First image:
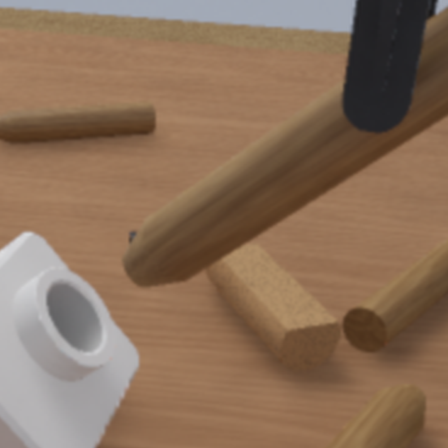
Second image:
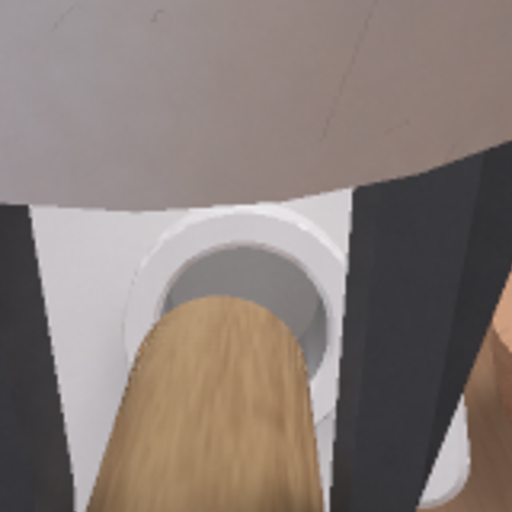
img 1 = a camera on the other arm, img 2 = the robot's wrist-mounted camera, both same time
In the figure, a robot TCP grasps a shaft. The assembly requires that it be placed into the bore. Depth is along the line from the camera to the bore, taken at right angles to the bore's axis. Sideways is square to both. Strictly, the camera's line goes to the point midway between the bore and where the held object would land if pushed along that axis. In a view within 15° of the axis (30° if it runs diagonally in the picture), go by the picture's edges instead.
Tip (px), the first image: x=136, y=270
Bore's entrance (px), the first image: x=77, y=316
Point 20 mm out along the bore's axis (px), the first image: x=120, y=287
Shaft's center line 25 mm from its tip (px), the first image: x=198, y=228
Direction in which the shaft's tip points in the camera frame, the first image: [-0.72, 0.44, 0.54]
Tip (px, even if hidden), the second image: x=221, y=361
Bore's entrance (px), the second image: x=243, y=333
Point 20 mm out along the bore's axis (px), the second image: x=242, y=361
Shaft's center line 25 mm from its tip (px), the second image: x=217, y=405
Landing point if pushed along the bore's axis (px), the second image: x=225, y=318
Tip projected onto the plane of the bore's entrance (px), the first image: x=69, y=314

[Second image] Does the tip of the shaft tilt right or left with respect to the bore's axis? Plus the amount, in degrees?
0.0 deg

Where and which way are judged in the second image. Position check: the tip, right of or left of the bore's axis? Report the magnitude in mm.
2.7 mm left

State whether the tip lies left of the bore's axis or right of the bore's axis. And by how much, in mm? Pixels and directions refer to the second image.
2.7 mm left

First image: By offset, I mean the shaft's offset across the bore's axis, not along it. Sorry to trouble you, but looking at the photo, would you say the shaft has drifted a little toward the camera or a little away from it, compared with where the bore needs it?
toward

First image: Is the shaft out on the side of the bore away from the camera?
No

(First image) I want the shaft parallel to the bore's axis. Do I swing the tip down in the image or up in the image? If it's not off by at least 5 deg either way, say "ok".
ok

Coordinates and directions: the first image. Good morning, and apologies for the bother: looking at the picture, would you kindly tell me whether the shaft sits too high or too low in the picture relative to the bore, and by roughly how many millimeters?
Too high, by 1.9 mm

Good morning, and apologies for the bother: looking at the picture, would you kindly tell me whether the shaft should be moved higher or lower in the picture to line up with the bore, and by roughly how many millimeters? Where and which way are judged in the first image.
Lower, by 1.9 mm
